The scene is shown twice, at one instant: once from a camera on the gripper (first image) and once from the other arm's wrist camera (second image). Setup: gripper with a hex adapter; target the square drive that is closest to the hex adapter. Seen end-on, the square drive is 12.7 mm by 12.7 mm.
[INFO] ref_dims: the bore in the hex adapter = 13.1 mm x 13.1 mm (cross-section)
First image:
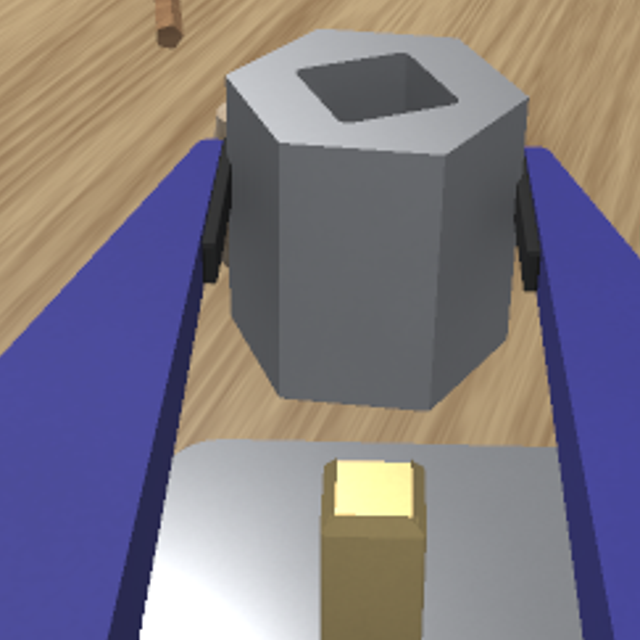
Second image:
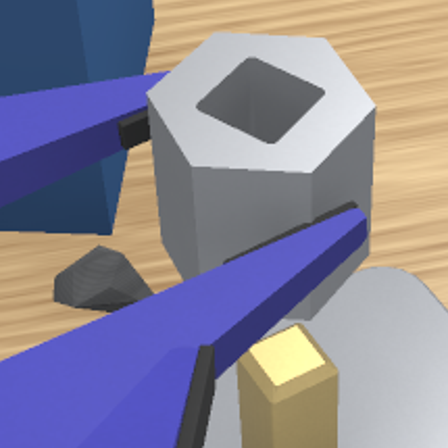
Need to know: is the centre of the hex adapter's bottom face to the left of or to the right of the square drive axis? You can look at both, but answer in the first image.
Left
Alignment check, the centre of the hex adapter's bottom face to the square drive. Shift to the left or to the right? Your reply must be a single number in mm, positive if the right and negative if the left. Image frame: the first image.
1.2
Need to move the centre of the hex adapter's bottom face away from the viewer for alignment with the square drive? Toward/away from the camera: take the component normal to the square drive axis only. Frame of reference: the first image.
Yes
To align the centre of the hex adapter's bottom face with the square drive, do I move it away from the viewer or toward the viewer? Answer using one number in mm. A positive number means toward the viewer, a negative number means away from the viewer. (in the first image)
-2.4
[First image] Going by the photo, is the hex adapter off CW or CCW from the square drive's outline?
It's off 25° CCW.
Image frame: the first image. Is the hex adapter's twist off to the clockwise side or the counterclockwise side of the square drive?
counterclockwise
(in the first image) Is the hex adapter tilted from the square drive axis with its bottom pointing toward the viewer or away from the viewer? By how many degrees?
0 degrees
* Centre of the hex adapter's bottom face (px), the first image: [367, 329]
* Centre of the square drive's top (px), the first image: [374, 488]
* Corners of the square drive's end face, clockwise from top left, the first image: [332, 457], [416, 459], [418, 520], [328, 518]
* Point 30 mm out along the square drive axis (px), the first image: [378, 281]
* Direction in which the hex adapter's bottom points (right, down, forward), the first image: [-0.03, 0.90, 0.44]
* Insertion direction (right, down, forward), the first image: [-0.01, 0.89, 0.45]
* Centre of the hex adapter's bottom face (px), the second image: [265, 250]
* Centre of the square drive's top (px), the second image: [286, 355]
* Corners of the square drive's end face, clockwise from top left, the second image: [242, 346], [298, 321], [331, 363], [274, 390]
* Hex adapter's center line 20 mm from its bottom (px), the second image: [262, 153]
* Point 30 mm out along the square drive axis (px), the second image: [282, 226]
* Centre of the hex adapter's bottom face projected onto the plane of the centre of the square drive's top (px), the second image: [270, 356]
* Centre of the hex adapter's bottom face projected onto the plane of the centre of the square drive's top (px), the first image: [364, 501]
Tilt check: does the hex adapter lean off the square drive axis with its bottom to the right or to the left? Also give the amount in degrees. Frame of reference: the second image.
1 degree left
